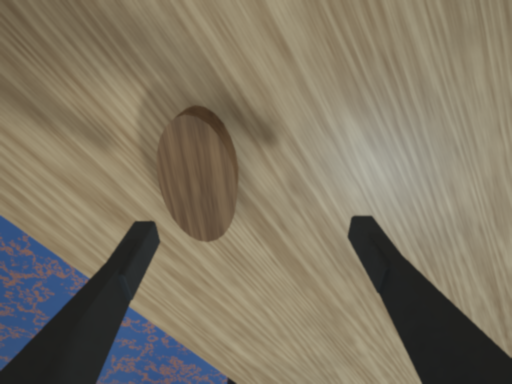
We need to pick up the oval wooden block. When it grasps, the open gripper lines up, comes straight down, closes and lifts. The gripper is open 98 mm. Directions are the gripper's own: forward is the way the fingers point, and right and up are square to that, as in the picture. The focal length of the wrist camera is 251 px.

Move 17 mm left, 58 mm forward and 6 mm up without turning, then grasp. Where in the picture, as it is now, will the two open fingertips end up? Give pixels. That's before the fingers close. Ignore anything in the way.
(158, 174) and (297, 171)

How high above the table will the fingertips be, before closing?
10 mm

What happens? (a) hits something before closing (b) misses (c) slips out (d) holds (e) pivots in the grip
d
